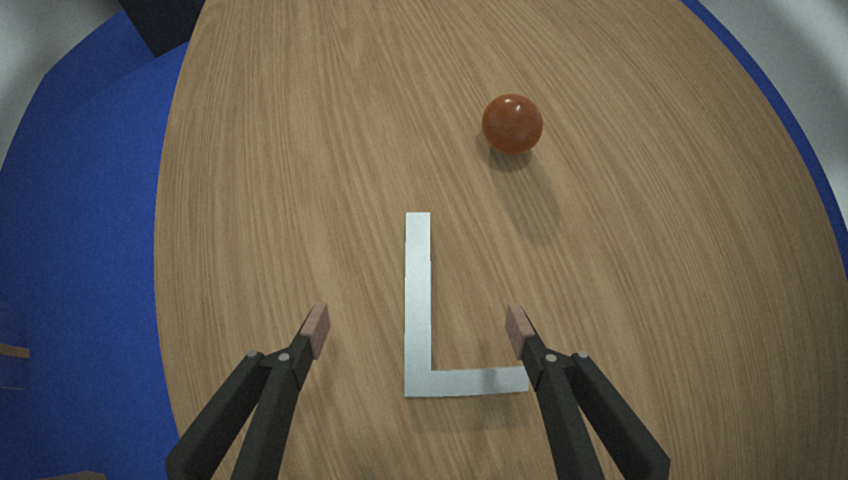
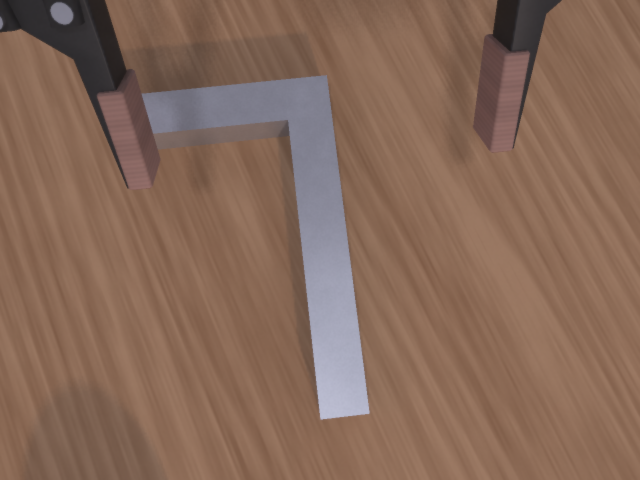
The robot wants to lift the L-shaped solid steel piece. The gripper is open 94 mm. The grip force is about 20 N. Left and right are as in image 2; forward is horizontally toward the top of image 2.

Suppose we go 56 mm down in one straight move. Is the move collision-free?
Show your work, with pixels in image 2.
Path of the gripper's tip: (320, 156) to (319, 207)
Height above the table: 56 mm to -1 mm
After 52 mm, a finger hits the table at (448, 179).
Answer: No
